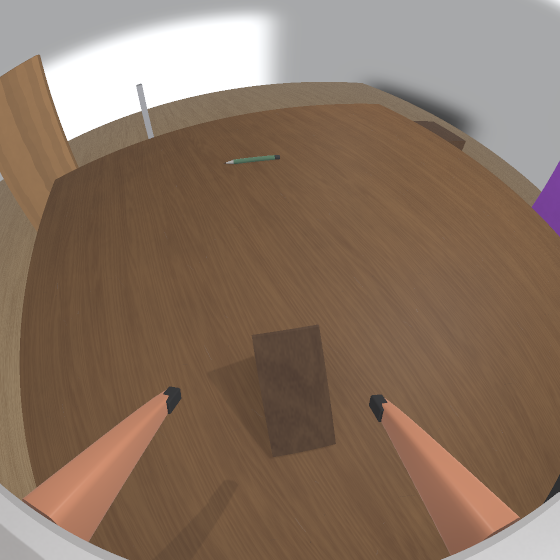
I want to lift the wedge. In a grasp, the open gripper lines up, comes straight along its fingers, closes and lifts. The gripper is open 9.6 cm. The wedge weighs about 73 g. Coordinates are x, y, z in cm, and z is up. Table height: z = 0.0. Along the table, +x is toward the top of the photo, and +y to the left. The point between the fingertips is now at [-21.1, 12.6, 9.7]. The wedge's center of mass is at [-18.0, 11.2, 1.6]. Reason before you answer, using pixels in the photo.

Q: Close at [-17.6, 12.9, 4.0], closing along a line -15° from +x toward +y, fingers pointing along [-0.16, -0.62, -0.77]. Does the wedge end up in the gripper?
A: Open fingertips: [252, 430] and [286, 313]
Their height above the table: 4.0 cm
Way in: clear.
The fingers overlap it by 1.0 cm from their tips.
They meet a corner or a slope.
That's too steep for friction to hold.
Answer: No.
